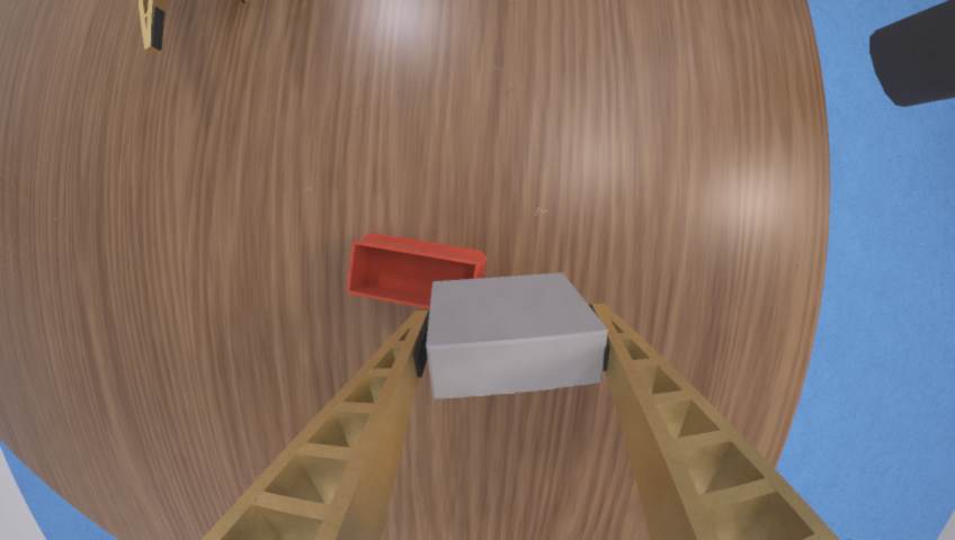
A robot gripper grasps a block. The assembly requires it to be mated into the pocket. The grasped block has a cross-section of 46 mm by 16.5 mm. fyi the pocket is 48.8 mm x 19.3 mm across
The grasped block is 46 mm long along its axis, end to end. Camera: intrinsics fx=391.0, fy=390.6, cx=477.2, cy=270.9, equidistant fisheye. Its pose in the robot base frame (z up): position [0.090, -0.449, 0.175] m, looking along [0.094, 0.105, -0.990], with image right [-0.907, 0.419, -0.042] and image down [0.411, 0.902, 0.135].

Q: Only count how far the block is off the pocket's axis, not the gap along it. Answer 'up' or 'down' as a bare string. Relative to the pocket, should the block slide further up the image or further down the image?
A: up

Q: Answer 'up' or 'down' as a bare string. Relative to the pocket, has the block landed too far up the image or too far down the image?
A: down

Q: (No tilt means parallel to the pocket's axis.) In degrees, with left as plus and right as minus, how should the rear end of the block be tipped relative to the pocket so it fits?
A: +6°

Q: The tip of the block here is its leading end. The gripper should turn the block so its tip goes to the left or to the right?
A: So the tip goes to the right.

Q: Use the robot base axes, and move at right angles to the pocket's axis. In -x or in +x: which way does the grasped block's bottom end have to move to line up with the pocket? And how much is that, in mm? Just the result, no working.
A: 29.2 mm +x

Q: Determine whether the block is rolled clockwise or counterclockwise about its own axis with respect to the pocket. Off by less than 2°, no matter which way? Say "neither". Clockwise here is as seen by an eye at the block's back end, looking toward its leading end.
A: counterclockwise

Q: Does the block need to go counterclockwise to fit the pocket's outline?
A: No

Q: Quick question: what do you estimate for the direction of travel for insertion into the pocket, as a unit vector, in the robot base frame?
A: [0.00, 0.00, -1.00]

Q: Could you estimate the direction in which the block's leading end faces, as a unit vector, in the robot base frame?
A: [0.02, -0.22, -0.97]

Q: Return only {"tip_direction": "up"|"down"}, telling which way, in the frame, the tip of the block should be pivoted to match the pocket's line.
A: {"tip_direction": "down"}

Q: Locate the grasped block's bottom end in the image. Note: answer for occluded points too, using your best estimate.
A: (499, 298)

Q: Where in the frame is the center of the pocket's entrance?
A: (410, 278)

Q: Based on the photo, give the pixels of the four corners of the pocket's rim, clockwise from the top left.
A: (354, 244), (475, 264), (467, 313), (349, 290)

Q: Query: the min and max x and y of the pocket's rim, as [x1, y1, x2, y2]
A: [349, 244, 475, 313]

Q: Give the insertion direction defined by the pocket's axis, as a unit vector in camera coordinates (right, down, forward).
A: [0.04, -0.13, 0.99]

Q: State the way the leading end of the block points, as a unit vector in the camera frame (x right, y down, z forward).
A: [-0.07, -0.33, 0.94]

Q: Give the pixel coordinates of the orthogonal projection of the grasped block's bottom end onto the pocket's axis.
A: (403, 282)

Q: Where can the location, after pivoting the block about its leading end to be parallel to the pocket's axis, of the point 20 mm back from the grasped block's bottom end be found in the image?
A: (499, 311)

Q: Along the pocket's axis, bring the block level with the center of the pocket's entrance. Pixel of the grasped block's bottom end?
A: (498, 292)
